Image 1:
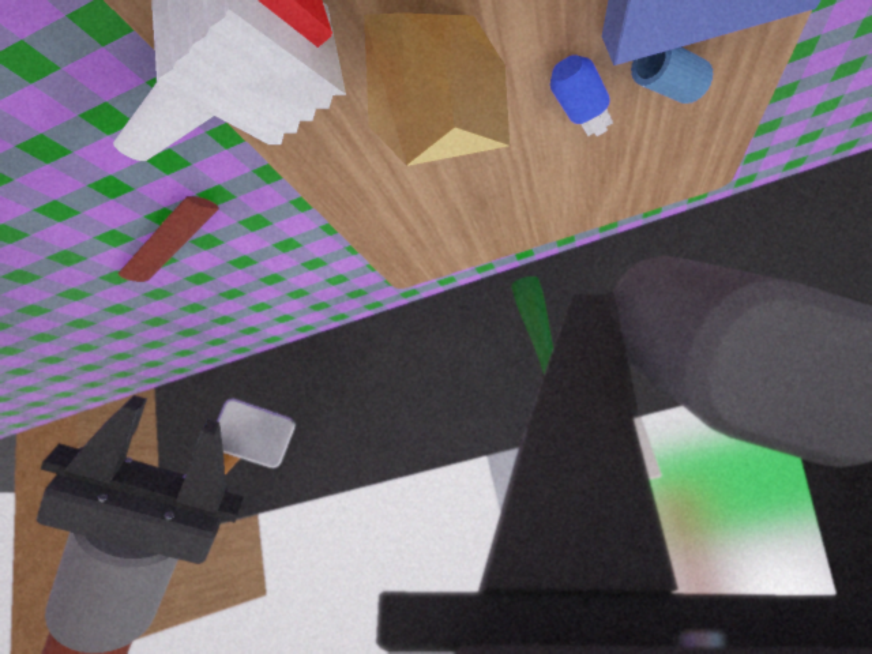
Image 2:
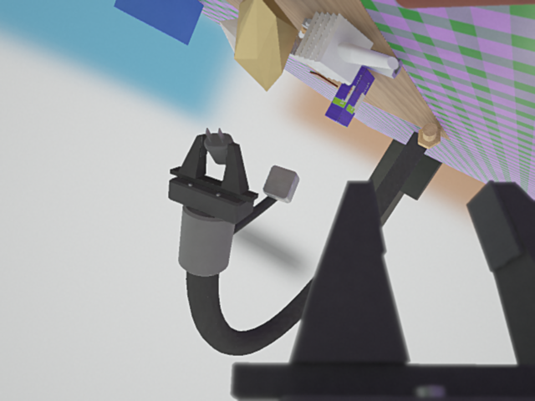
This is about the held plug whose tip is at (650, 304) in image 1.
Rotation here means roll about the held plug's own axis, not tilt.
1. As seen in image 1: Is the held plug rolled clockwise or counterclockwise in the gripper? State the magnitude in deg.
clockwise, 16 deg
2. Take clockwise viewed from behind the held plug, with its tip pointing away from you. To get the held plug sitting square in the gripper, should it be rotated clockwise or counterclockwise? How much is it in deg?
counterclockwise, 16 deg
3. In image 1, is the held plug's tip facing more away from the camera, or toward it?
away
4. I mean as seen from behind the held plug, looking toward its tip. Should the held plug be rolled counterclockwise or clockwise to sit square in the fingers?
counterclockwise
